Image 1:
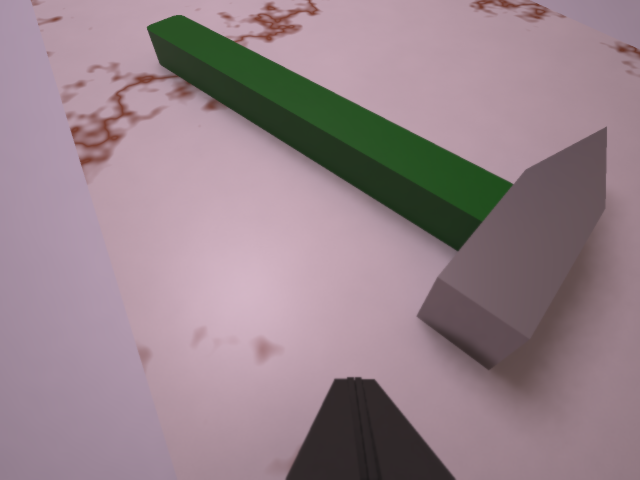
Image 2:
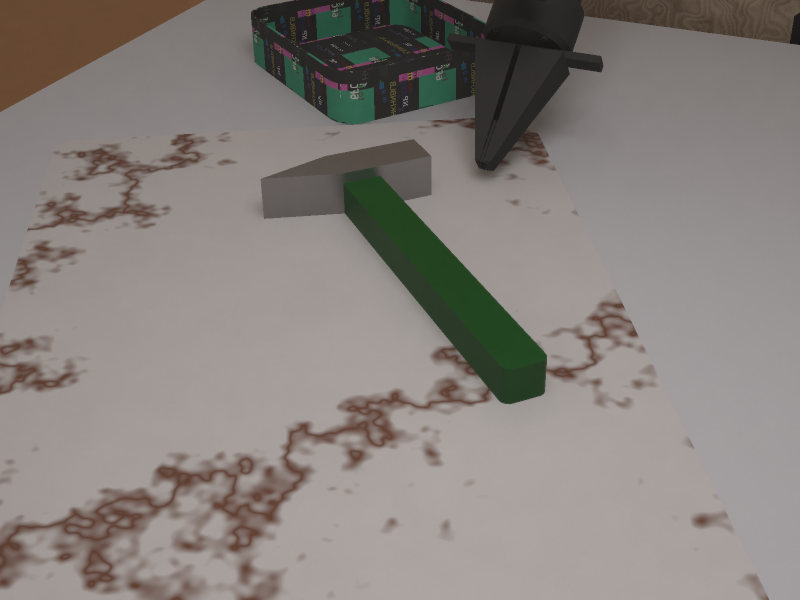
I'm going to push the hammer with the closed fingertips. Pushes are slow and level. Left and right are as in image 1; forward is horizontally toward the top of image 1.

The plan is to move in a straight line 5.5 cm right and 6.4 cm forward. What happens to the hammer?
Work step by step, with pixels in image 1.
The push goes from [353, 394] to [485, 222].
In image 1, it goes mostly up.
The center of mass is at [487, 220].
The push's line passes through the center of mass.
Pushing up, through the center of mass, slides it with almost no turn.
Answer: It slides along with almost no turn.
